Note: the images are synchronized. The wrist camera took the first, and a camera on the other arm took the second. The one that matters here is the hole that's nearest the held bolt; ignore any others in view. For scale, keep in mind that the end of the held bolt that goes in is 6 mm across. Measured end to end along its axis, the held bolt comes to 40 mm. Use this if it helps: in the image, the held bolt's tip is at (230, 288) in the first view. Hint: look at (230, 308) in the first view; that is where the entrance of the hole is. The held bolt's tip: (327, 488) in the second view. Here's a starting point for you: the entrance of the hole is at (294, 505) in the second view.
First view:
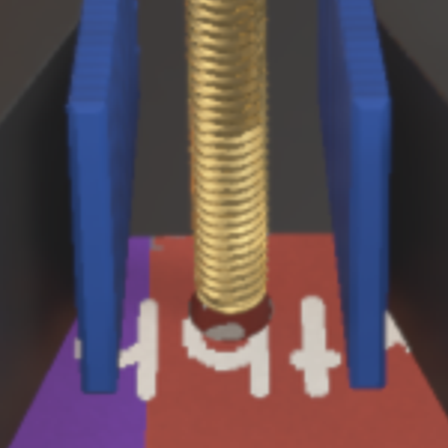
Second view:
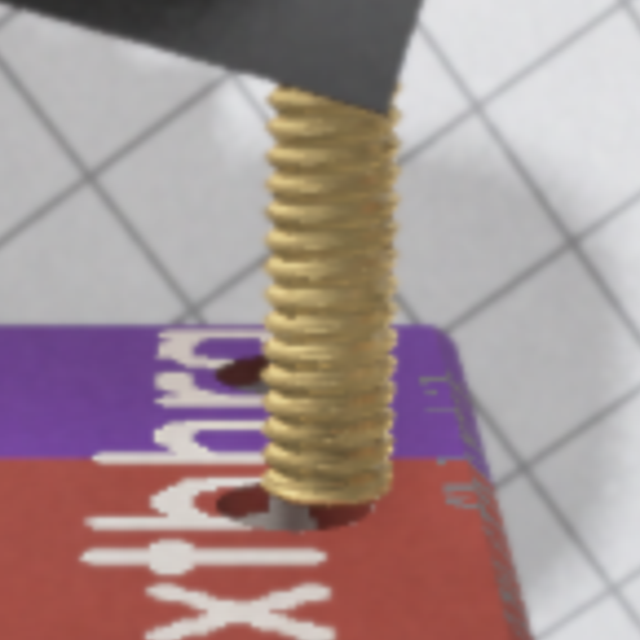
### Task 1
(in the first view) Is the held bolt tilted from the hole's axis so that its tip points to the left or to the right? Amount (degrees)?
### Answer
0 deg
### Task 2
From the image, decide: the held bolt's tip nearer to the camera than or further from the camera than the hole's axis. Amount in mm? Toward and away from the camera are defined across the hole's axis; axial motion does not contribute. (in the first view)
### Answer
further, 1 mm
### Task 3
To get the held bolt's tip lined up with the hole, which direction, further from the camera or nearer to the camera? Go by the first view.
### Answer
nearer
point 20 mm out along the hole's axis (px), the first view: (227, 128)
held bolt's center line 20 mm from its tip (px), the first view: (227, 107)
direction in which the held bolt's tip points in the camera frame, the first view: [0.01, 0.80, 0.61]
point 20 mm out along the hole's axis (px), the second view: (300, 56)
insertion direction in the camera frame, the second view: [0.00, 0.91, 0.42]
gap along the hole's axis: 1 mm
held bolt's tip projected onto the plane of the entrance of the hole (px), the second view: (326, 505)
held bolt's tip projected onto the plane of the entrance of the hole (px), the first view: (231, 295)
